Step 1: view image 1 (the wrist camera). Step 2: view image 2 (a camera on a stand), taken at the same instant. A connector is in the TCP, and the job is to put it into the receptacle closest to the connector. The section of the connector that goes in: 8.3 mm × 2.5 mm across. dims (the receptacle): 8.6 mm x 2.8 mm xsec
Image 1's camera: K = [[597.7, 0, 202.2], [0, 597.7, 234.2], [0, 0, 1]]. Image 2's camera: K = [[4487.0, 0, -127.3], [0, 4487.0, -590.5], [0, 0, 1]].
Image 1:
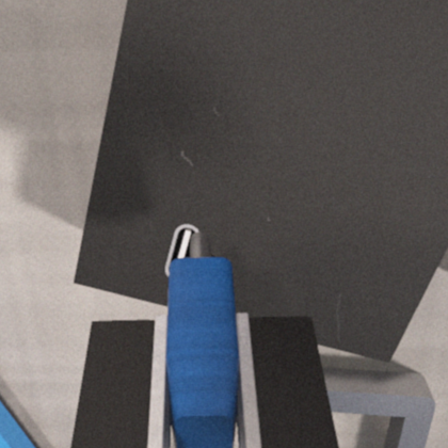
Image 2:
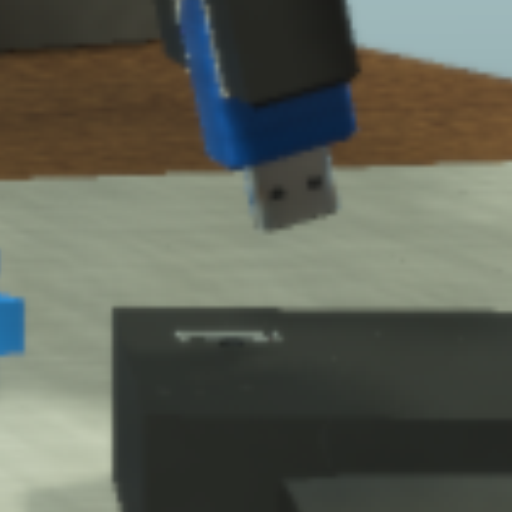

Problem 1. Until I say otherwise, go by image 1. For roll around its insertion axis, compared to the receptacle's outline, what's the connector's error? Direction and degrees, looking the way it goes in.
Counterclockwise 15°
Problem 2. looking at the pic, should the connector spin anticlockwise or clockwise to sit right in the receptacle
clockwise
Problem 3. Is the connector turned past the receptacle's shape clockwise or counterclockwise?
counterclockwise
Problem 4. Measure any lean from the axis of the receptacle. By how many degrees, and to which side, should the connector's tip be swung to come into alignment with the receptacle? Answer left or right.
6 degrees, right
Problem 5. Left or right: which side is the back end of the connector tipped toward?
Right
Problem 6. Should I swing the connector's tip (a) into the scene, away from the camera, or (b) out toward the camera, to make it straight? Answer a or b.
a
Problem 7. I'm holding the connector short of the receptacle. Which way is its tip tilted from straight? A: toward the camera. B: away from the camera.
A
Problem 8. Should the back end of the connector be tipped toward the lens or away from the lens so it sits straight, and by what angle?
Toward the lens, 13°
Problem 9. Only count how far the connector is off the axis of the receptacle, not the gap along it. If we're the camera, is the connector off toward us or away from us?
toward us
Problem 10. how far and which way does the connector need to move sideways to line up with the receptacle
2 mm left
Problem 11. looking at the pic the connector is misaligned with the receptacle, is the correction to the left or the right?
to the left
